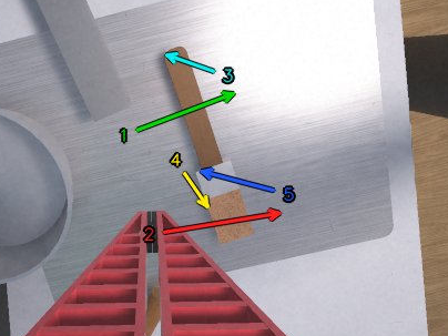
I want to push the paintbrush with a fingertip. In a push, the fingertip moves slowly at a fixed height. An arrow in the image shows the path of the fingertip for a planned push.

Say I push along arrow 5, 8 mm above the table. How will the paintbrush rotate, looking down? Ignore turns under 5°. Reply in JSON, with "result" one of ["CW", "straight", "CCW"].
{"result": "CW"}
